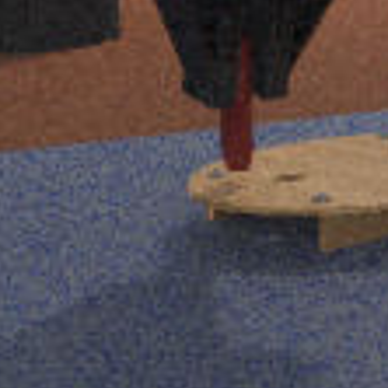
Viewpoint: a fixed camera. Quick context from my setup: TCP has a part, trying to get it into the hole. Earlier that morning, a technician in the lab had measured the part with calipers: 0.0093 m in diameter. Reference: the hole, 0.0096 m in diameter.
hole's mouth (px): (289, 177)
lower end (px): (238, 169)
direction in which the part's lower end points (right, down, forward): [0.03, 0.99, 0.12]
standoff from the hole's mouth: 3.0 mm
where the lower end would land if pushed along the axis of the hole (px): (239, 180)
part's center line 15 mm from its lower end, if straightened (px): (233, 116)
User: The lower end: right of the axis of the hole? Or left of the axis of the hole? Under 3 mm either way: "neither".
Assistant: left
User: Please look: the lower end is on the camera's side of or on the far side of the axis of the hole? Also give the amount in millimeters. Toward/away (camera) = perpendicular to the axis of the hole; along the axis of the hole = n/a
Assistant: Hard to tell from this view: probably between 9.0 mm to the camera's side and 11.0 mm to the far side. A closer look or another angle would help.
